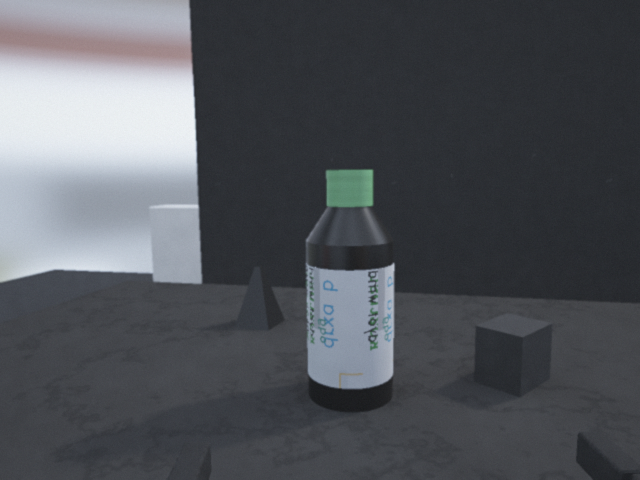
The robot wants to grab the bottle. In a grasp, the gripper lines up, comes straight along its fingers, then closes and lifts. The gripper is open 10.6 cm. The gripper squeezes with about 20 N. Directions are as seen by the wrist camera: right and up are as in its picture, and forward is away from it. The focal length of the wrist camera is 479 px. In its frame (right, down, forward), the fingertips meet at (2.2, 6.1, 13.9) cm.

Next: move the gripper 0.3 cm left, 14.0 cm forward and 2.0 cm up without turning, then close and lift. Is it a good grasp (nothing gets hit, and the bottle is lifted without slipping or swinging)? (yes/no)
no

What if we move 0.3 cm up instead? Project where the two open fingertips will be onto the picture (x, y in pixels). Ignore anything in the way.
(211, 445) and (575, 436)

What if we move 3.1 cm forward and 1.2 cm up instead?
(231, 381) and (529, 374)

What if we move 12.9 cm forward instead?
(263, 351) and (453, 347)

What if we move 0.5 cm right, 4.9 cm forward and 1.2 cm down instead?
(253, 430) and (523, 423)

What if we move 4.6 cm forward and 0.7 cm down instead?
(238, 420) and (512, 413)
